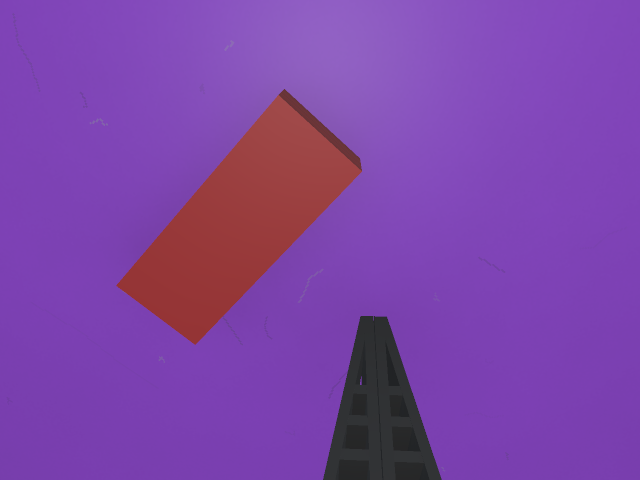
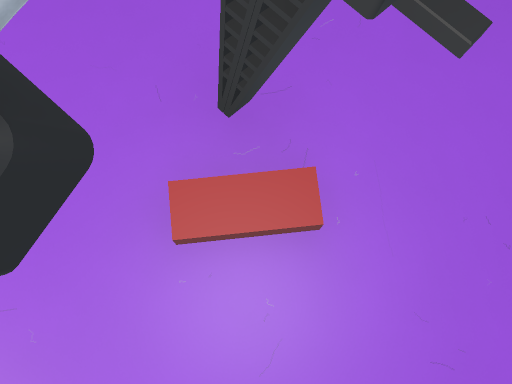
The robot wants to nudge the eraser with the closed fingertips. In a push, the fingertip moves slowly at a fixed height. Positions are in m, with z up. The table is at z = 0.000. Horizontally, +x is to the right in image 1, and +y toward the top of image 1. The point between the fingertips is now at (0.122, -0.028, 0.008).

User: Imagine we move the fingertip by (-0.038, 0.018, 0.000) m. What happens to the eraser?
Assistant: It slides, and turns clockwise by about 30° (seen from above).

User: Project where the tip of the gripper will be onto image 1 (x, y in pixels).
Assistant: (210, 263)

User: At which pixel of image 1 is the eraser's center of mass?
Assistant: (238, 221)

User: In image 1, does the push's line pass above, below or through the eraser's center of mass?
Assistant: Below it
